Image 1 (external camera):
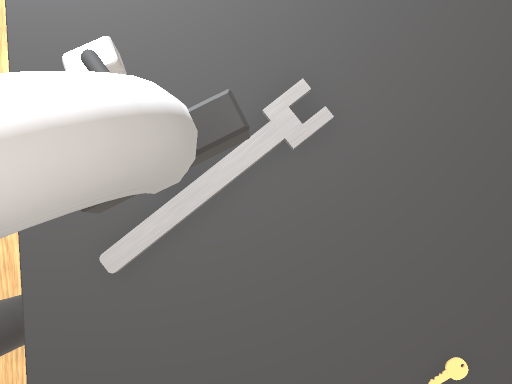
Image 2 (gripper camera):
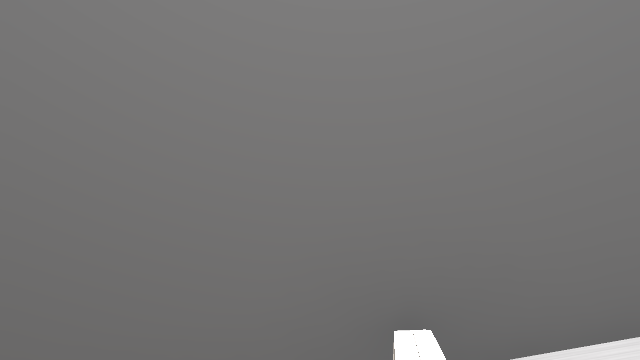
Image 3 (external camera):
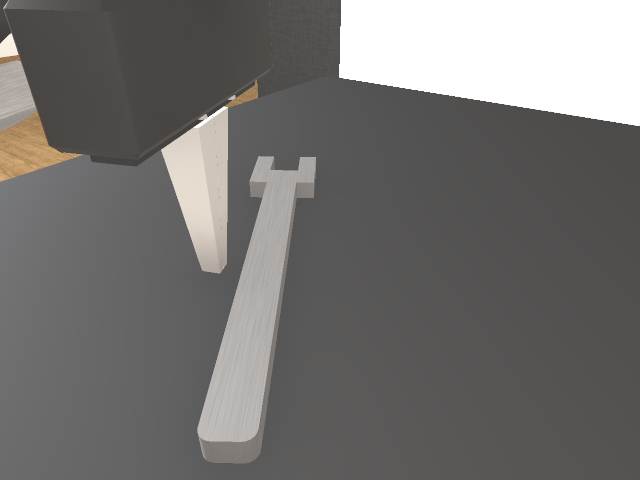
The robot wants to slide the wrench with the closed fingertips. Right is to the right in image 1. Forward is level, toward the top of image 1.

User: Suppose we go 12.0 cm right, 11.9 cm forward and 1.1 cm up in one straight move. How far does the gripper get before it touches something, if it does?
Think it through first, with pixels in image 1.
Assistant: Path of the gripper's tip: (180, 169) to (296, 53)
Height above the table: 0.4 cm to 1.5 cm
Nothing is in the way.
Answer: All the way
